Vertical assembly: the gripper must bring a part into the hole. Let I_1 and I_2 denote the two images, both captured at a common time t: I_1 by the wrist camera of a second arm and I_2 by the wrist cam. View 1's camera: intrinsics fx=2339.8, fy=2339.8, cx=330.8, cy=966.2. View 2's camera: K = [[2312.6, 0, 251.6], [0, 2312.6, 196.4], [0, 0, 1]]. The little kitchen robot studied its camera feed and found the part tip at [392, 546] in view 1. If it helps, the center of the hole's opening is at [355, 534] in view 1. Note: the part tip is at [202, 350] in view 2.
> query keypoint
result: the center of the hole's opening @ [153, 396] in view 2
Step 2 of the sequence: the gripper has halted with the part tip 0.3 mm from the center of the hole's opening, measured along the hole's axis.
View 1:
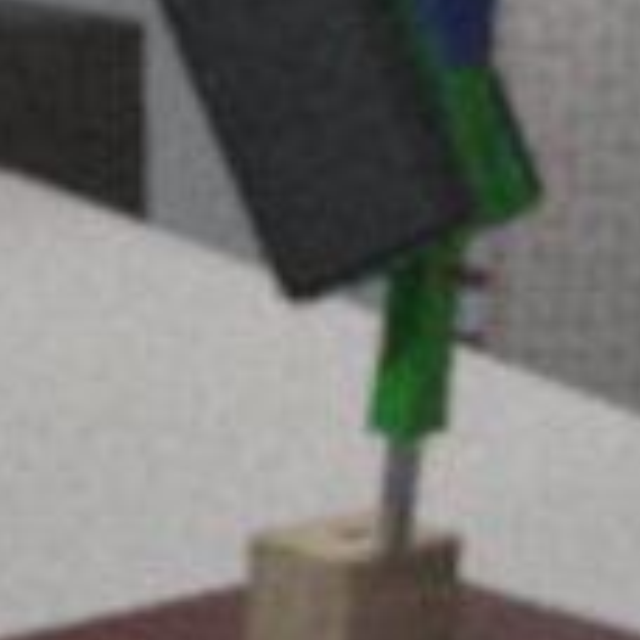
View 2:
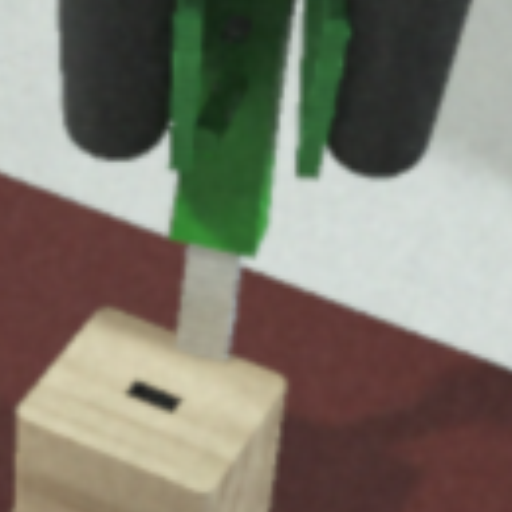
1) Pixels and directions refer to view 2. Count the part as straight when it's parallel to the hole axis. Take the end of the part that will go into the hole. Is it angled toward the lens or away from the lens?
Toward the lens
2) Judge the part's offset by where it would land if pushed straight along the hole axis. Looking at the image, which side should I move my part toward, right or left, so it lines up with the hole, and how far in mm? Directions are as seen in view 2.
Left, 4 mm
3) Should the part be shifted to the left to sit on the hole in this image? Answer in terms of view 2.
Yes
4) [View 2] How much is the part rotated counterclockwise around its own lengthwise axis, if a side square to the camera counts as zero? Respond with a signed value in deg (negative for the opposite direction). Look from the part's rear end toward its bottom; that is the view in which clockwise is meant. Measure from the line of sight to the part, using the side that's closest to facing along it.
-10
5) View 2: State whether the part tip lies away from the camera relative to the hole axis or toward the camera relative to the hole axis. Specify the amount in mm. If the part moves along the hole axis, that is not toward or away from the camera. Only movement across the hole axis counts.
Away, 6 mm
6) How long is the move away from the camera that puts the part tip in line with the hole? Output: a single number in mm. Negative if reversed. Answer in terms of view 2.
-6
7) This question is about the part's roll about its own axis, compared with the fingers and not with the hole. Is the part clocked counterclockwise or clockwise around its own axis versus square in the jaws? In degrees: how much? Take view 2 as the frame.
Clockwise, 13°
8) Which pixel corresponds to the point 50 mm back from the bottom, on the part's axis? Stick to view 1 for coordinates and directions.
[455, 36]
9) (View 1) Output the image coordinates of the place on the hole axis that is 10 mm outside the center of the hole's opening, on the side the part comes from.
[357, 439]
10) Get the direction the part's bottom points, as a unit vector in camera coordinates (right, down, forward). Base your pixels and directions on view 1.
[-0.10, 0.87, 0.48]
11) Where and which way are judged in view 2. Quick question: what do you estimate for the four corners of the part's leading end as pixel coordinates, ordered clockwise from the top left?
[180, 338], [229, 349], [224, 362], [174, 350]
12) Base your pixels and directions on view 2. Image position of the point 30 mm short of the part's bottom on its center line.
[243, 47]
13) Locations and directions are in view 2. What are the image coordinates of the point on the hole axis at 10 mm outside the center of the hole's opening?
[161, 308]
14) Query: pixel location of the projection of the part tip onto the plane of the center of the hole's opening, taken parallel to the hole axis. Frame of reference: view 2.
[202, 352]
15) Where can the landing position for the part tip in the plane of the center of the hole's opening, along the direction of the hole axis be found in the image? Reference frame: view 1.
[392, 549]
